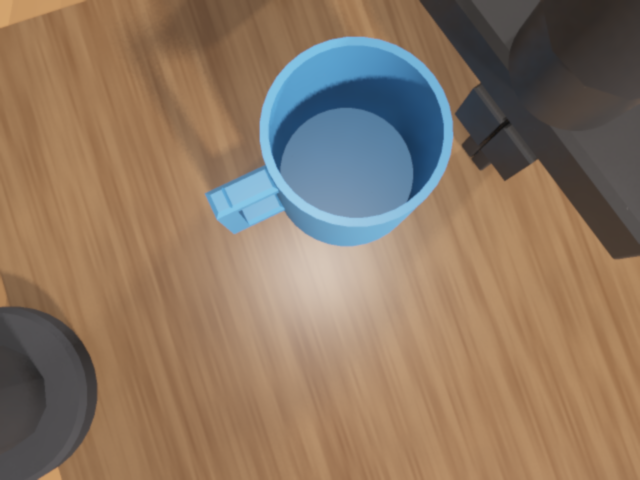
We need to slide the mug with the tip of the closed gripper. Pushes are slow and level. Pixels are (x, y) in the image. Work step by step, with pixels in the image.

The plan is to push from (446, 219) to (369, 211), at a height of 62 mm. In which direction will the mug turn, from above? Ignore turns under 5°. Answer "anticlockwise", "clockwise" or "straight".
Center of mass: (338, 164)
Looking along the push, its line passes 23 mm left of the center of mass.
Pushing on the left turns it clockwise.
Answer: clockwise
